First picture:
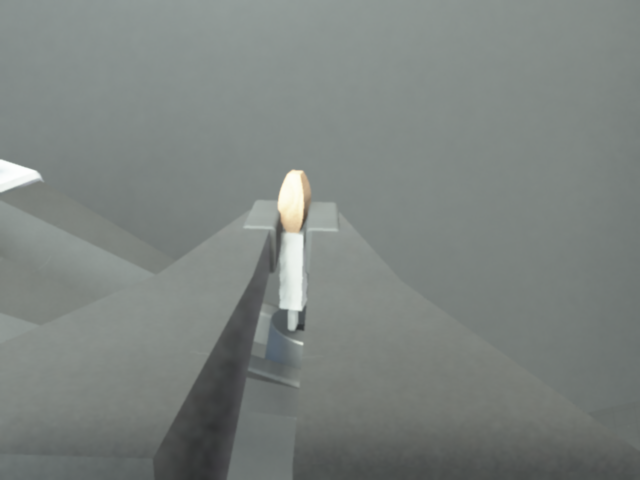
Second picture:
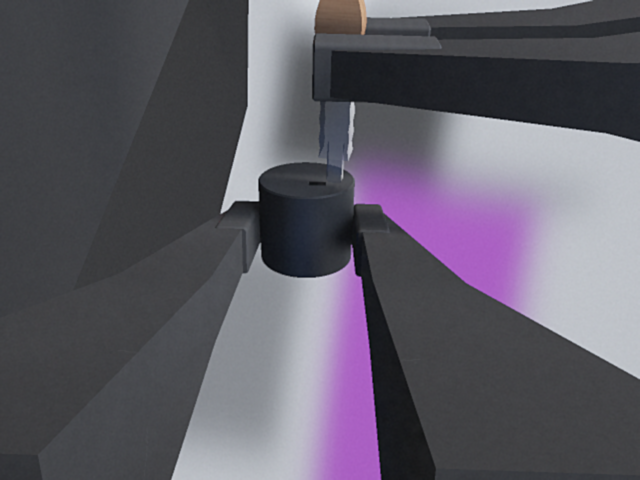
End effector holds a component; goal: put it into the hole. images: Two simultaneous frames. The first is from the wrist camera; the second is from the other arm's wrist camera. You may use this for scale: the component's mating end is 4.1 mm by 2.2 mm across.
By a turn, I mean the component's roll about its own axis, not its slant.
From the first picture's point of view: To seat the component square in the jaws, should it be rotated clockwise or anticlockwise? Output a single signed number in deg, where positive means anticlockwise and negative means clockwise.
10.4
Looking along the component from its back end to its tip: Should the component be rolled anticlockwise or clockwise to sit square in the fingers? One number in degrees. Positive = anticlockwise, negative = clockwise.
10.4
